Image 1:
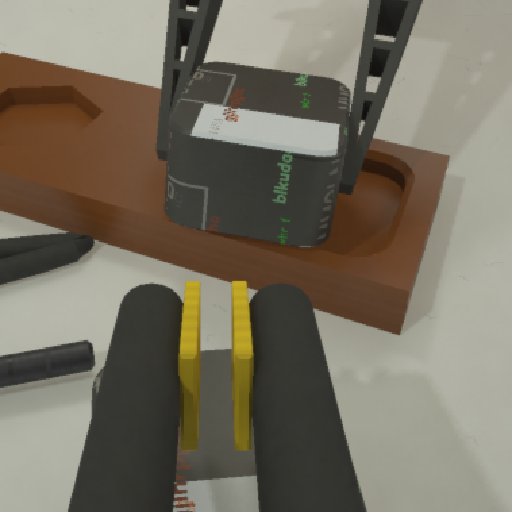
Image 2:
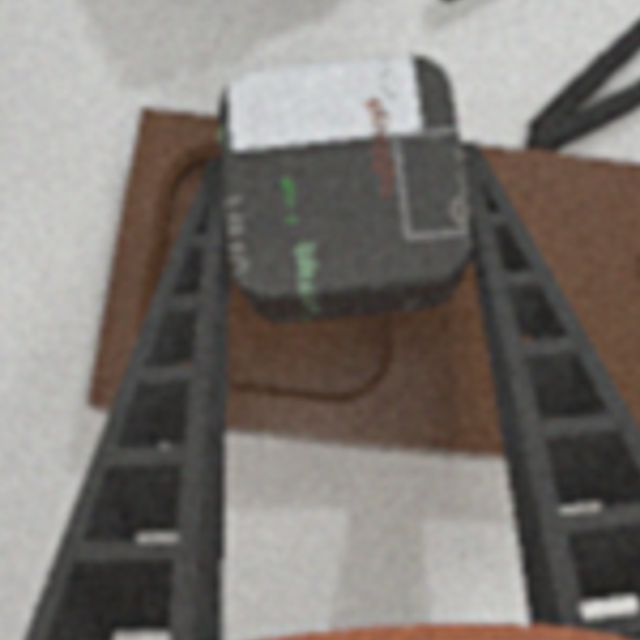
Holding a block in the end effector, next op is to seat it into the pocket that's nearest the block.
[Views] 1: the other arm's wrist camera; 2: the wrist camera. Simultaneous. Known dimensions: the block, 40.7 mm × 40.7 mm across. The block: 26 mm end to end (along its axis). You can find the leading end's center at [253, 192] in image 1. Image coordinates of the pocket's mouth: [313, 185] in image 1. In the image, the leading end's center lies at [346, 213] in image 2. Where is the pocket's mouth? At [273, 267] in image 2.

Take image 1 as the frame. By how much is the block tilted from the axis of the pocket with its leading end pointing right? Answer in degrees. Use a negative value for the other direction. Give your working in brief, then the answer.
Leading end at [253, 192]
20 mm back along its center line: [262, 124]
If it were straight, that would be at [258, 126]
The difference has a component of 3.5 px right
At about 4.1 px/mm, that's 3.5 / 4.1 = 0.9 mm
Its rear end leans asin(0.9 / 20) = 3° that way, so its leading end points left
Answer: -3
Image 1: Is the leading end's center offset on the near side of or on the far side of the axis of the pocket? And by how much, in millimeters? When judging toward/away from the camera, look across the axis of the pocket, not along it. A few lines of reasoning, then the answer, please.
Image 1: leading end at [253, 192], pocket at [313, 185]
Image 2: leading end at [346, 213], pocket at [273, 267]
Let g be the gap along the axis, d the offset away from image 1's camera, and s the offset to the right in image 1
s ≈ -15.3 mm
In image 1 it looks -3.7 mm out along the axis: 0.82 g + 0.57 d + 0.03 s = -3.7
In image 2 it looks 7.5 mm out along the axis: 0.27 g - 0.96 d + 0.05 s = 7.5
Solving: g = 1.7 mm, d = -8.1 mm
Answer: 8.1 mm to the near side
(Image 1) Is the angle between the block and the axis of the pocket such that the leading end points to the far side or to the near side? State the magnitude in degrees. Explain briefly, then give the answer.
Leading end at [253, 192]
20 mm back along its center line: [262, 124]
If it were straight, that would be at [258, 126]
The difference has a component of 1.9 px to the far side
At about 2.1 px/mm, that's 1.9 / 2.1 = 0.9 mm
Its rear end leans asin(0.9 / 20) = 3° that way, so its leading end points to the near side
Answer: 3° to the near side
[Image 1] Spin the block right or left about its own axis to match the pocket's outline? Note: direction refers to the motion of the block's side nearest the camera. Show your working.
Across its leading end, its midline runs from [180, 180] to [329, 205]
Matched to the pocket, that would run from [185, 172] to [326, 214]
So it's rolled about 12° right
Answer: Left
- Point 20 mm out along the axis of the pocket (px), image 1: [321, 121]
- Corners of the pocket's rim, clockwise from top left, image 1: [263, 127], [412, 163], [377, 259], [202, 210]
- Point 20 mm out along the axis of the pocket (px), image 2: [267, 236]
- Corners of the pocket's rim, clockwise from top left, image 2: [177, 146], [402, 170], [378, 397], [139, 367]
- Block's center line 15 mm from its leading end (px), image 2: [344, 190]
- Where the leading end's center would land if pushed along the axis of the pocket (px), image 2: [346, 215]
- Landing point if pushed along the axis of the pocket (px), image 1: [253, 197]
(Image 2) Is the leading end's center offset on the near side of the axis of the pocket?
No
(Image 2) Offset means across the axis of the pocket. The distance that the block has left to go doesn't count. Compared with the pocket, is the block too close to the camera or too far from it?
Too far
